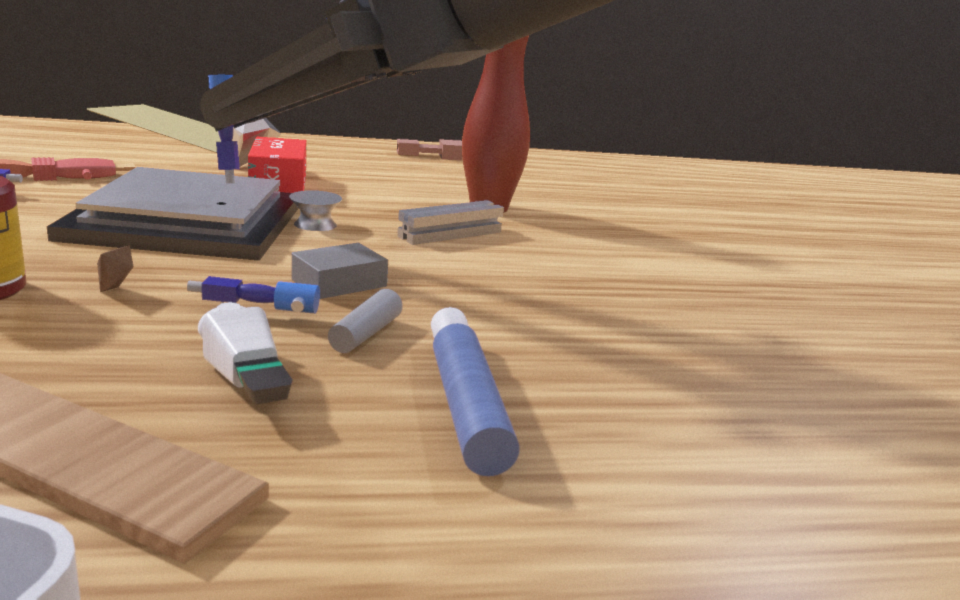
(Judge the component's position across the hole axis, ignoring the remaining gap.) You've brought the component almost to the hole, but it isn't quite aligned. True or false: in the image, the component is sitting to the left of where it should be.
False
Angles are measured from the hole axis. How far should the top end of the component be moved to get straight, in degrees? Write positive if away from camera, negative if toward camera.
-13°
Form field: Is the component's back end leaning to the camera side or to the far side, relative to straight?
The back end leans 13° to the far side.
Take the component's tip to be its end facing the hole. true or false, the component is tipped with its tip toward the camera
true
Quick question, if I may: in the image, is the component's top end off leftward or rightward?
It is off 4° leftward.
